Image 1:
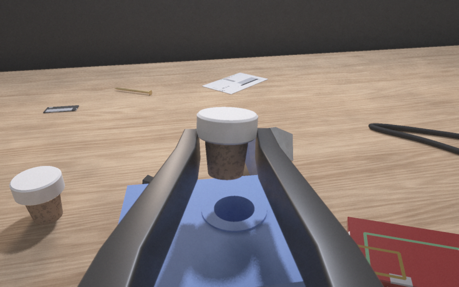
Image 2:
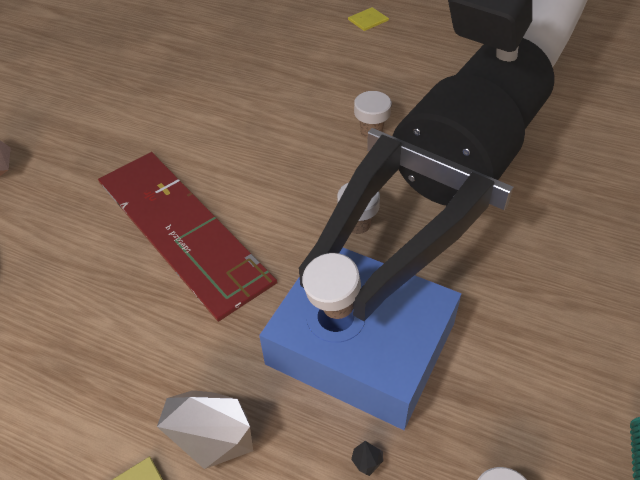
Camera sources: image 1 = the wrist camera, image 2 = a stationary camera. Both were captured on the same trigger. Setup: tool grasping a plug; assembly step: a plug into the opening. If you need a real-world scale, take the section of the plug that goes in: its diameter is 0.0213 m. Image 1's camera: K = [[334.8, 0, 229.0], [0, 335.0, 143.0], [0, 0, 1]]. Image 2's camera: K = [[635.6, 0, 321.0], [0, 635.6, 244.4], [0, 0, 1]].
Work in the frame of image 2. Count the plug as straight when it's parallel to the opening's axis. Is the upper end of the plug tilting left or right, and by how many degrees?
Left, 7 degrees
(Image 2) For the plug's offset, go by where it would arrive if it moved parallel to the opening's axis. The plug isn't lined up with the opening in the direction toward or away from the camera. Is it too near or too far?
Too near
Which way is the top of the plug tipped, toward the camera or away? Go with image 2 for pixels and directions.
toward
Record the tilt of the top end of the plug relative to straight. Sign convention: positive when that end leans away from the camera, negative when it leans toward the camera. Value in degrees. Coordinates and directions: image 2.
-6°
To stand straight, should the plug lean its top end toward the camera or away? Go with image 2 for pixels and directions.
away
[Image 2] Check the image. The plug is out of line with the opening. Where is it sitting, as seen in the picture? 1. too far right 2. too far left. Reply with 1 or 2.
1
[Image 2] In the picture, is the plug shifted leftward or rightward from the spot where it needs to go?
It's shifted rightward.
